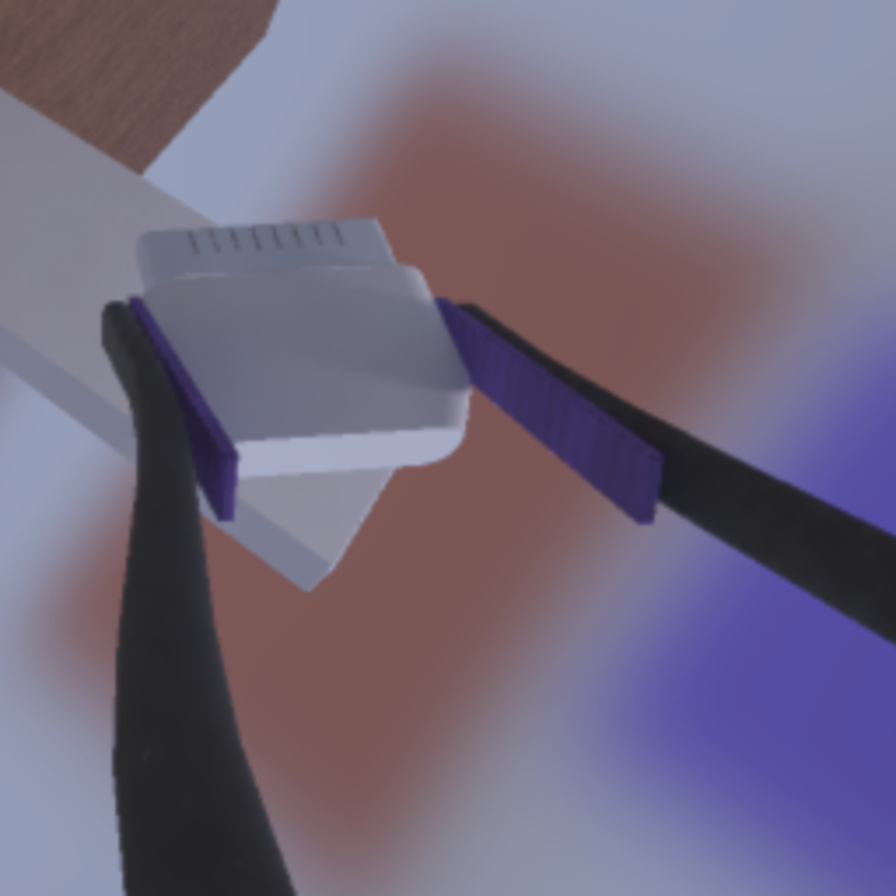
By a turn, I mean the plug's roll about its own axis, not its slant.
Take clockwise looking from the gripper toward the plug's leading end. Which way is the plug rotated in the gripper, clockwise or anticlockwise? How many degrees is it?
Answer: clockwise, 0.2°
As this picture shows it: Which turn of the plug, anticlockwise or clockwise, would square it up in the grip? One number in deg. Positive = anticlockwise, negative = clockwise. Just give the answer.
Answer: 0.2
